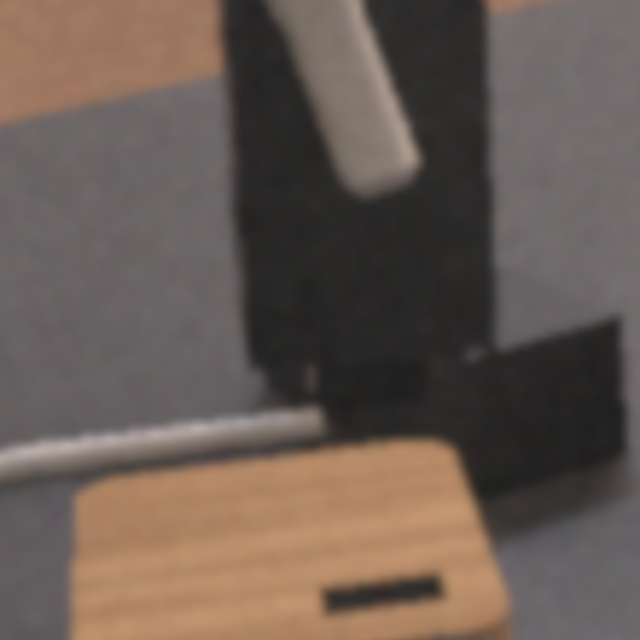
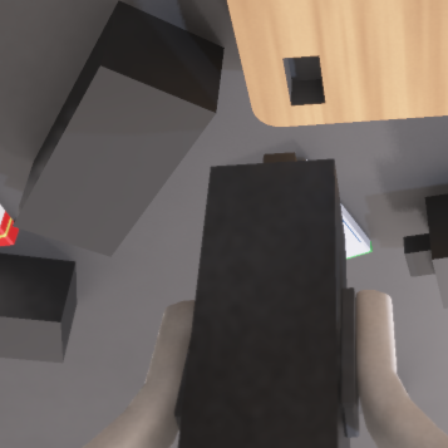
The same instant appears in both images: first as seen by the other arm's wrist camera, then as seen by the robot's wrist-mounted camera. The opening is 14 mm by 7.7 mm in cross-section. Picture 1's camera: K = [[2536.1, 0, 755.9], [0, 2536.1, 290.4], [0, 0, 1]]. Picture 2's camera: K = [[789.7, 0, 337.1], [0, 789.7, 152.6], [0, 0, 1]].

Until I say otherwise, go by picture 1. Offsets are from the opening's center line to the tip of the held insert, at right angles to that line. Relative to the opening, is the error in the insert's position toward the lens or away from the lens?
Toward the lens
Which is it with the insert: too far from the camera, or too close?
Too close to the camera, 3.7 mm.
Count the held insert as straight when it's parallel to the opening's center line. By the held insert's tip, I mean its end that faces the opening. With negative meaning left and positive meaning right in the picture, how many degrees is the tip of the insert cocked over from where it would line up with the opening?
-2°
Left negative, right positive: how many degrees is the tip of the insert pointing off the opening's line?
-2°
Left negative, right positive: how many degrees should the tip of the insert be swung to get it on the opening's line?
2°
